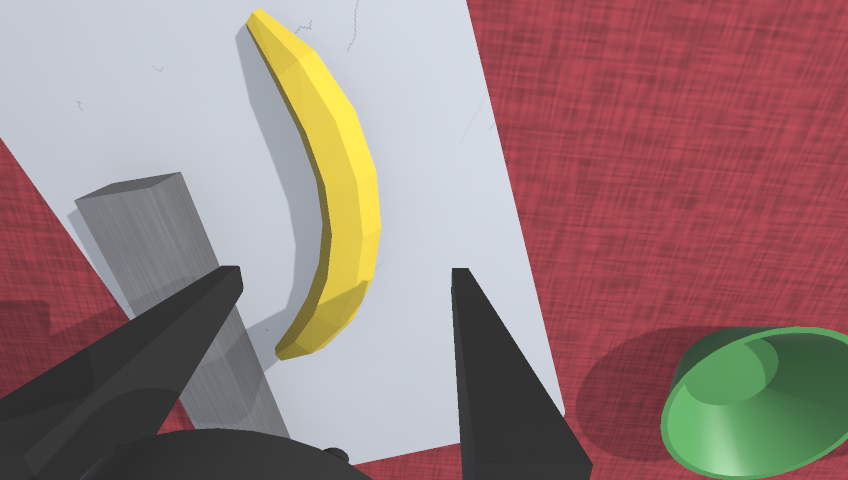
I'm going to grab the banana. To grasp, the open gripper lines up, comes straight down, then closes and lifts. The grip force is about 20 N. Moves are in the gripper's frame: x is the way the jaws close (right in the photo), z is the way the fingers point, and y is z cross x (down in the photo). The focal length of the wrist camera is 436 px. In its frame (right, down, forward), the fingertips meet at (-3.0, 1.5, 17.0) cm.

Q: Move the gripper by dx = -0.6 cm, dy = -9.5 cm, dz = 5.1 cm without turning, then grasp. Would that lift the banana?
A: No.

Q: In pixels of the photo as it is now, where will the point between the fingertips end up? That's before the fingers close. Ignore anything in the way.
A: (336, 11)

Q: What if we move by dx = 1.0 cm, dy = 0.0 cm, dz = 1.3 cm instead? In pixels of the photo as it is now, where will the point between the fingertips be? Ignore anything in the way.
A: (375, 263)

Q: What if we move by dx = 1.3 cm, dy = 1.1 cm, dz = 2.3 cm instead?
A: (385, 273)

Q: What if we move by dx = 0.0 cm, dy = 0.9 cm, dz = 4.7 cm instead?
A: (364, 246)

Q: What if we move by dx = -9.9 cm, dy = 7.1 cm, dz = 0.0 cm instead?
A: (143, 410)
